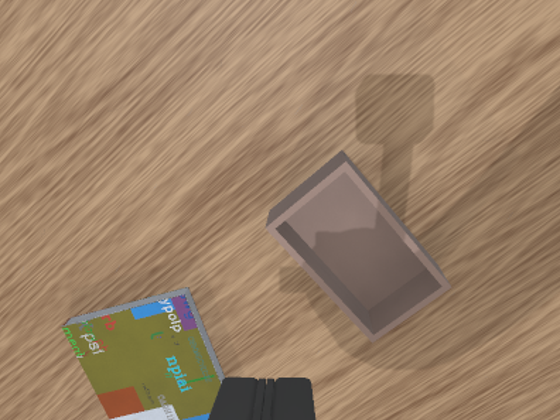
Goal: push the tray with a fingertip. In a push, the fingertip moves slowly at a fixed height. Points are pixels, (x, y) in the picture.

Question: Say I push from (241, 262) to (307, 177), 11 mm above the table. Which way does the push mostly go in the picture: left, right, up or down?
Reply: up

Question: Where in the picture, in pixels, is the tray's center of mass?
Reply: (356, 245)

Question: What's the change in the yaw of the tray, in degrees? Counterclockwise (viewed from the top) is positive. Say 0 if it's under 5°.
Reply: -36
